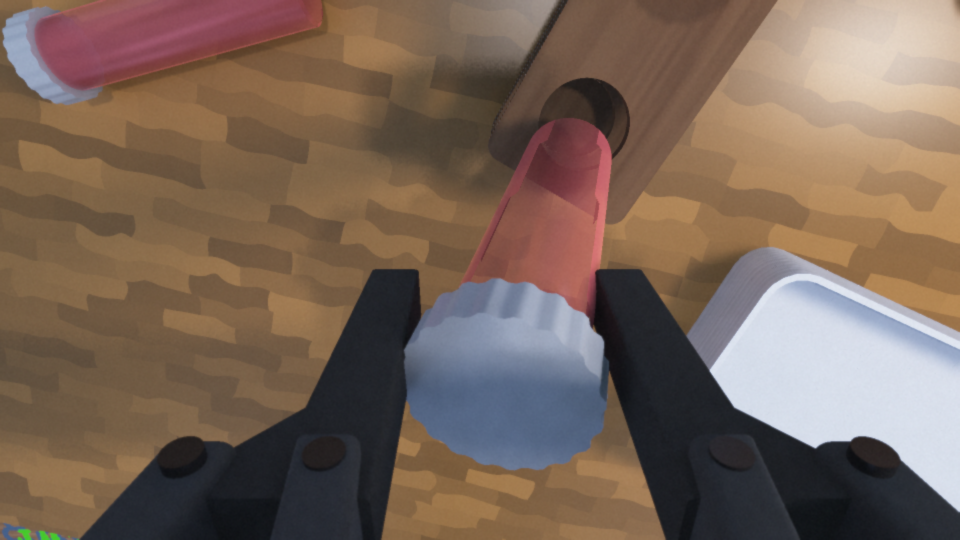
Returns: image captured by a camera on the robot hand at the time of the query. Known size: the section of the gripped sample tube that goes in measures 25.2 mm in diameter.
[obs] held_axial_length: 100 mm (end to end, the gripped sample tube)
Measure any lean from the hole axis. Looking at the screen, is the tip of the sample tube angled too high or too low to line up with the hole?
Too high

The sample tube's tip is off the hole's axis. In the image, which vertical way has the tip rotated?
Up

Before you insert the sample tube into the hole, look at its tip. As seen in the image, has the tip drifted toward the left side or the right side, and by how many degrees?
The right side, 10.8 degrees

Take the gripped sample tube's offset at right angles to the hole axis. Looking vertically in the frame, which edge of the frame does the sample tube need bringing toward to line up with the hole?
The top edge

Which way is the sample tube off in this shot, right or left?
It's off to the left.

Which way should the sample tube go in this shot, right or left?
It should go right.
